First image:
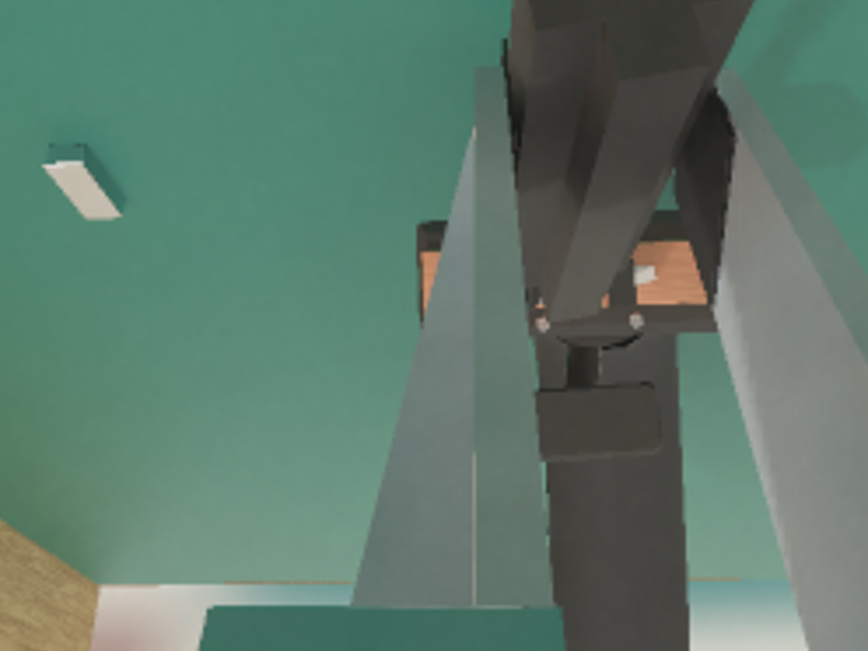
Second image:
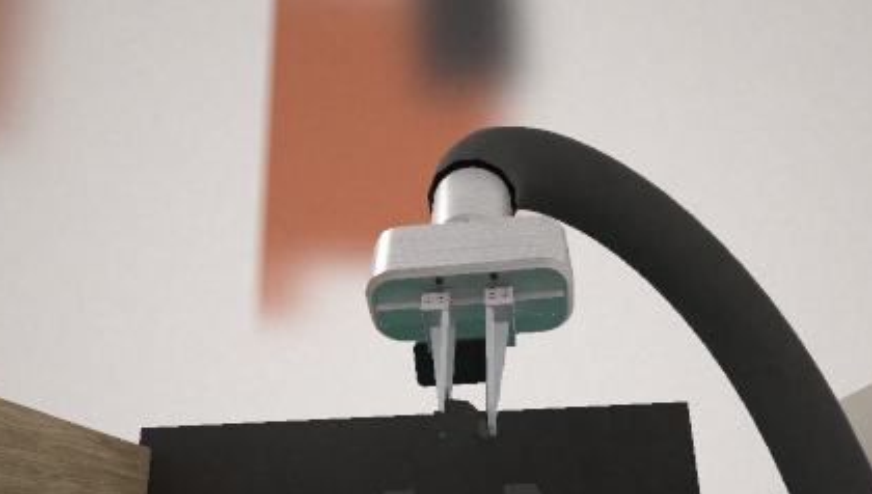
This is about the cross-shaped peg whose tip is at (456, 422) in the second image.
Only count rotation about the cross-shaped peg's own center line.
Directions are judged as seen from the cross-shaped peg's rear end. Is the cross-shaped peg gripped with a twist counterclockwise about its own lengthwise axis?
yes
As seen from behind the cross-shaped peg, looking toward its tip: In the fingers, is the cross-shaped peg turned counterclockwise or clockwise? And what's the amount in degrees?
counterclockwise, 11°
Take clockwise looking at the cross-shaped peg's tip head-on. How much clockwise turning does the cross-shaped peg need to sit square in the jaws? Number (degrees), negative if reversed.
-11
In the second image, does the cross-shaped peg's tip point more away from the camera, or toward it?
toward
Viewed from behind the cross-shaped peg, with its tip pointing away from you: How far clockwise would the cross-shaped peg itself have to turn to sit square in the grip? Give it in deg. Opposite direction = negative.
+11
